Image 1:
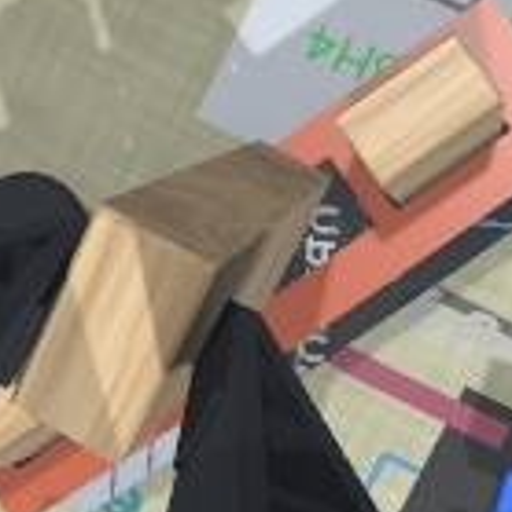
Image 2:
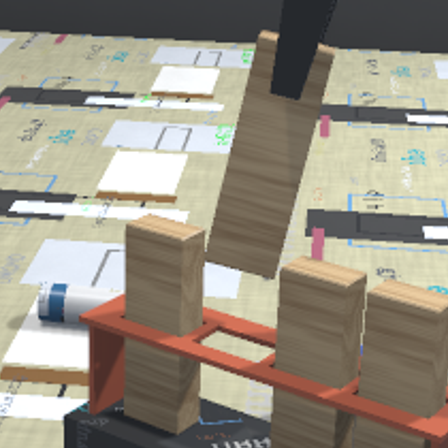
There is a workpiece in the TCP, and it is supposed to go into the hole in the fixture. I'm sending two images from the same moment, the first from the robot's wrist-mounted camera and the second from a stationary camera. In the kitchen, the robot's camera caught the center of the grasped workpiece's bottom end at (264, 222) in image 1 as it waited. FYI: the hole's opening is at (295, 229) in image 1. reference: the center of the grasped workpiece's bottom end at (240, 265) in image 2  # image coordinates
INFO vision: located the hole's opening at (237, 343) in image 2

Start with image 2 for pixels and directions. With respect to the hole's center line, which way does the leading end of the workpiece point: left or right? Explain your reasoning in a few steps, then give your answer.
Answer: Leading end at (240, 265)
50 mm back along its center line: (273, 139)
If it were straight, that would be at (246, 137)
The difference has a component of 26.5 px right
At about 2.74 px/mm, that's 26.5 / 2.74 = 9.7 mm
Its tail end leans asin(9.7 / 50) = 11° that way, so its leading end points left
Answer: left

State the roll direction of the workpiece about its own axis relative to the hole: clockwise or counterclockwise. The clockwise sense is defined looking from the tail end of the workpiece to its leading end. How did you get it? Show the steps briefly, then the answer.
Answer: Across its leading end, its midline runs from (207, 256) to (274, 273)
Matched to the hole, that would run from (212, 252) to (269, 277)
So it's rolled about 27° counterclockwise
Answer: counterclockwise

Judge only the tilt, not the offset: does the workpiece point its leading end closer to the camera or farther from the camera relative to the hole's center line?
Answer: closer
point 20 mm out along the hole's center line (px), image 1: (278, 225)
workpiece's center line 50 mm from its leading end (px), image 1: (192, 275)
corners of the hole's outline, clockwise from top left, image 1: (215, 235), (329, 155), (377, 224), (262, 304)
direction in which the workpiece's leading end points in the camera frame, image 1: [0.18, -0.12, 0.98]
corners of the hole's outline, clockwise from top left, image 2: (191, 341), (217, 325), (283, 346), (257, 362)
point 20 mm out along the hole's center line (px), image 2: (239, 296)
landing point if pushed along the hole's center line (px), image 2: (237, 343)
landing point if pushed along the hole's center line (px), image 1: (294, 229)
